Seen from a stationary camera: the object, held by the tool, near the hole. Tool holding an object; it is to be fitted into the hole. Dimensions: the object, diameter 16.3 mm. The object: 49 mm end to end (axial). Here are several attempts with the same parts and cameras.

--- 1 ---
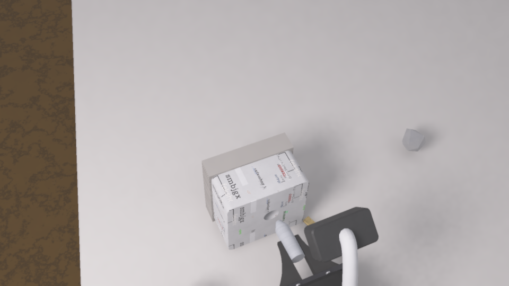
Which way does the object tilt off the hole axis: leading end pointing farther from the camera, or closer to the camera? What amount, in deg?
2.0 degrees farther
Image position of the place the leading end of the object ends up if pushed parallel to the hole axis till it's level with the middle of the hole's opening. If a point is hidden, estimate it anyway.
(274, 215)

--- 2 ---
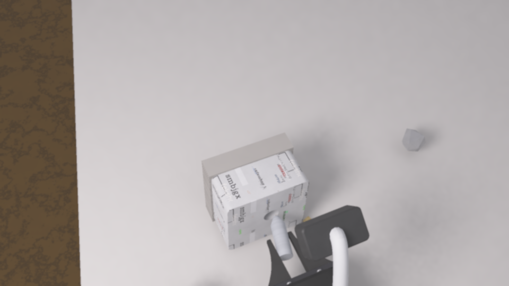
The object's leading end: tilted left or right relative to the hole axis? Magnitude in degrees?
12.5 degrees right
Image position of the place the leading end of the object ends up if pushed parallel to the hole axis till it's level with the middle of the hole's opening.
(274, 213)
